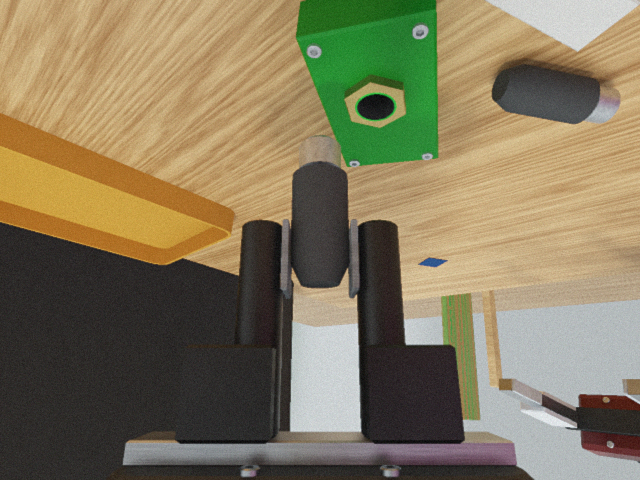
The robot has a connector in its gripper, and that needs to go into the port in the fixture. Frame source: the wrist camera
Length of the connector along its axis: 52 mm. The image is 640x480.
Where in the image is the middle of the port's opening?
[375, 107]
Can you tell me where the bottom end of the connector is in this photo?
[320, 143]
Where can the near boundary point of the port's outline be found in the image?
[377, 93]
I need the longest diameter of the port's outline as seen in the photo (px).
38 px
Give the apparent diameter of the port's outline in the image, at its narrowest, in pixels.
26 px
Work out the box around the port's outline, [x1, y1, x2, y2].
[356, 94, 394, 119]
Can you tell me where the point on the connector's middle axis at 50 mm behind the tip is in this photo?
[320, 278]
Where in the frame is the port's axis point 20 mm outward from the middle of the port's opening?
[374, 147]
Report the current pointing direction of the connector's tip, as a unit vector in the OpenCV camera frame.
[0.00, -0.95, 0.31]
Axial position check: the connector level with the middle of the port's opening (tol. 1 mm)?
No
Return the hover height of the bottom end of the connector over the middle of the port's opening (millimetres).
27.4 mm
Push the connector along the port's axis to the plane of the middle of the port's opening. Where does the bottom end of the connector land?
[325, 84]
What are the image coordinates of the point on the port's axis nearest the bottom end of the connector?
[374, 163]
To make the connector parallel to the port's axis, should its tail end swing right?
No
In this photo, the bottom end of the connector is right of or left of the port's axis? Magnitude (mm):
Left, 20.7 mm
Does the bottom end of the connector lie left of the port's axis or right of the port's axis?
Left
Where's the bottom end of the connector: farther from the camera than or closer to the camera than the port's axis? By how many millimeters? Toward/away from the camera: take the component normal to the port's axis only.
Closer, 11.9 mm
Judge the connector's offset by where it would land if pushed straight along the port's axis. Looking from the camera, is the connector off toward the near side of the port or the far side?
Near side
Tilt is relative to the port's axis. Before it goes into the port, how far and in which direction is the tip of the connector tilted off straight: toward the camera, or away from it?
4° toward the camera
